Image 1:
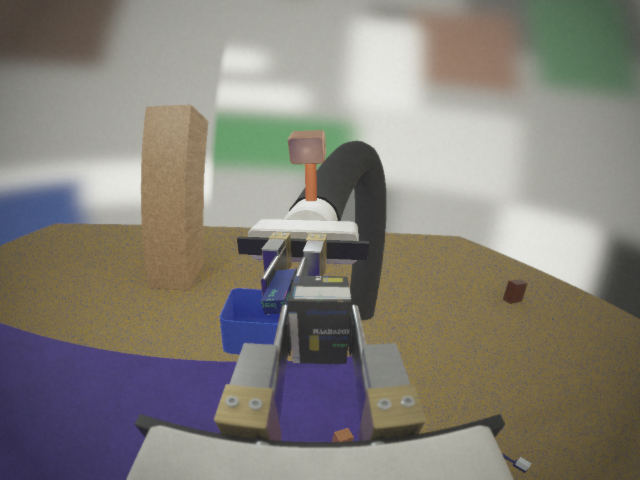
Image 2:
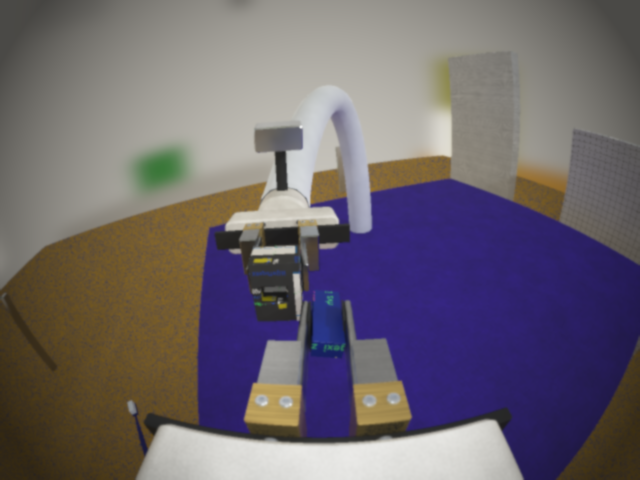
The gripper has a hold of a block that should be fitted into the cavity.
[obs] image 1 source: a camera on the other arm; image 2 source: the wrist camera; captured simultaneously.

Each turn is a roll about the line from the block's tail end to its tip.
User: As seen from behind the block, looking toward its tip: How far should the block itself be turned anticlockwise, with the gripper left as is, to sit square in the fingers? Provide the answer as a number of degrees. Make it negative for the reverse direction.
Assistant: 8

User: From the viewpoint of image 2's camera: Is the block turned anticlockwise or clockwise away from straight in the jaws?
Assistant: clockwise

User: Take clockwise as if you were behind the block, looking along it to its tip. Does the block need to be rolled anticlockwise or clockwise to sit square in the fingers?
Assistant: anticlockwise

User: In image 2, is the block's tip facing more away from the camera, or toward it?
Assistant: away

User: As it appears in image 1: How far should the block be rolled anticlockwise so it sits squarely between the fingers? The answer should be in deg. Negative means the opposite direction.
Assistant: -8
